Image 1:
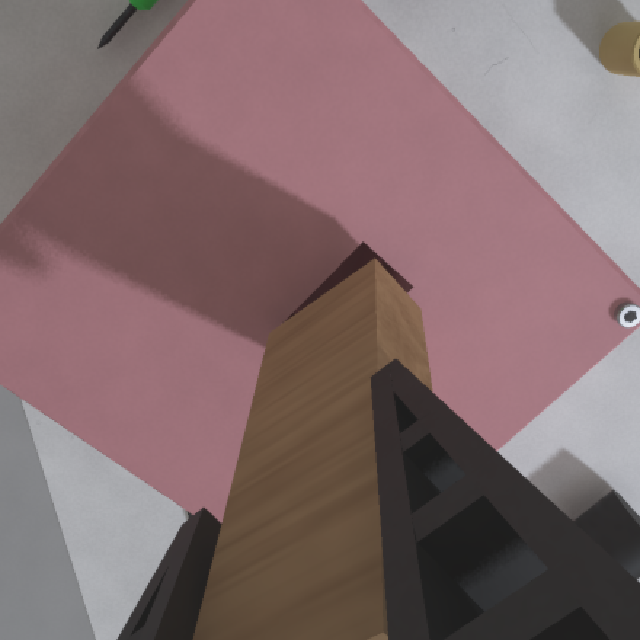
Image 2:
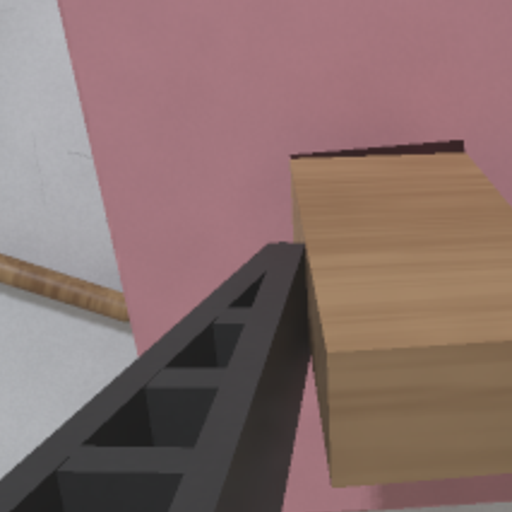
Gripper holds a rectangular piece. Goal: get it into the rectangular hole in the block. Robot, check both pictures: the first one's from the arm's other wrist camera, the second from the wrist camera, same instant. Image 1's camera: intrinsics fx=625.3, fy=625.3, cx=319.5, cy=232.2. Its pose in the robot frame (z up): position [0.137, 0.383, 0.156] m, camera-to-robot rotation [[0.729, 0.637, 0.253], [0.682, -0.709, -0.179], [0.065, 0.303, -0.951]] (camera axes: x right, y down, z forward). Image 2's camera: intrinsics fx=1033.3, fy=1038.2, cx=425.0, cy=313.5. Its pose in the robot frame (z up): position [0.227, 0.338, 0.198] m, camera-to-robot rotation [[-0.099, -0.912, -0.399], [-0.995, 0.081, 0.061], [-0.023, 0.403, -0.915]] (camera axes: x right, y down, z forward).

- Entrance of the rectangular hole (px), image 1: (341, 311)
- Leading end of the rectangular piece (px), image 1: (343, 321)
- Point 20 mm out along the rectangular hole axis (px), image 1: (353, 361)
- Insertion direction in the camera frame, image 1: [-0.07, -0.30, 0.95]
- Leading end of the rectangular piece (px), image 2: (379, 200)
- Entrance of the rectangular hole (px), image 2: (381, 191)
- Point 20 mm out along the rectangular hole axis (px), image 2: (372, 234)
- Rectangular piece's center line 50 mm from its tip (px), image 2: (439, 334)
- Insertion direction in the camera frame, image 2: [0.02, -0.40, 0.92]
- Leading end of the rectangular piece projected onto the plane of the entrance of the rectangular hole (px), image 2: (381, 191)
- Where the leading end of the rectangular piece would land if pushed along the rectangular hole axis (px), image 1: (341, 311)
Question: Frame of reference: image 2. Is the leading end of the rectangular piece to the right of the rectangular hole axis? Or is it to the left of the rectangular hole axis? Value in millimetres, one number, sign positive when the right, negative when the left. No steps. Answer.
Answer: 0.0
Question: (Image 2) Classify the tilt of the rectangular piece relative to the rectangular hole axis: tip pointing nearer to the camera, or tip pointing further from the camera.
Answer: Further
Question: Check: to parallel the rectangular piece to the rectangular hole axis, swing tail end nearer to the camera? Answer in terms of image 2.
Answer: No
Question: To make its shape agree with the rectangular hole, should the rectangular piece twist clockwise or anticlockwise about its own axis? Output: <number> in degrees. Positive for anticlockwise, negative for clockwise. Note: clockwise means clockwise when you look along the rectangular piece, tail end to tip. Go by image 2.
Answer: 6
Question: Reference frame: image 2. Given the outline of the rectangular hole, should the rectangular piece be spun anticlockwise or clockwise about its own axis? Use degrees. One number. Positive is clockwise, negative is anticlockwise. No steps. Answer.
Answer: -6
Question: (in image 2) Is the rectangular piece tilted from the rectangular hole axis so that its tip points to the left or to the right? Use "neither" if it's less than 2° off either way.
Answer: Left
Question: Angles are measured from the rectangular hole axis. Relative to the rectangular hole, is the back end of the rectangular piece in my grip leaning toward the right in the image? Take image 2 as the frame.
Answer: Yes
